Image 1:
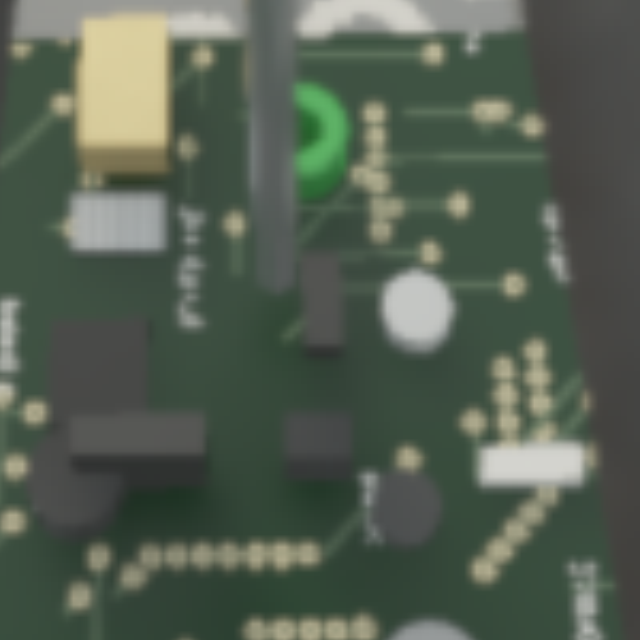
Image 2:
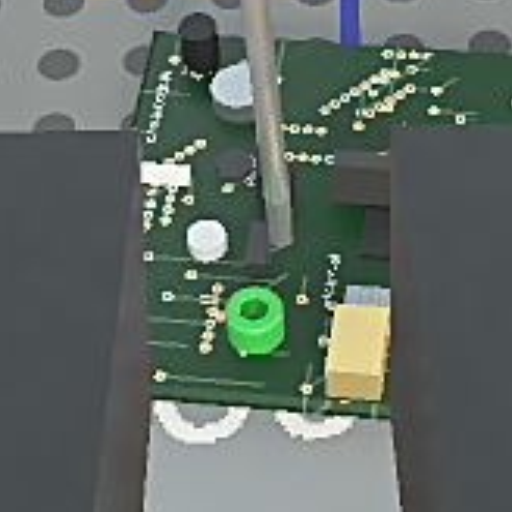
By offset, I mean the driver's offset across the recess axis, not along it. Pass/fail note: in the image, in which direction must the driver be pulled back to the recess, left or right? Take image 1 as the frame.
Right
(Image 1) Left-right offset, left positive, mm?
2 mm
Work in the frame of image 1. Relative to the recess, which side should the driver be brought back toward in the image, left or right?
Right
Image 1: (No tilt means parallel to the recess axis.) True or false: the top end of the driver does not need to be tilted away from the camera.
True
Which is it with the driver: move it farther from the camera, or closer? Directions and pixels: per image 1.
Move it farther from the camera, 11 mm.
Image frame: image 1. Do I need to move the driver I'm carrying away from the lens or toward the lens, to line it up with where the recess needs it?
I need to move it away from the lens.
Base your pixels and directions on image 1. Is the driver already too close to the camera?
Yes
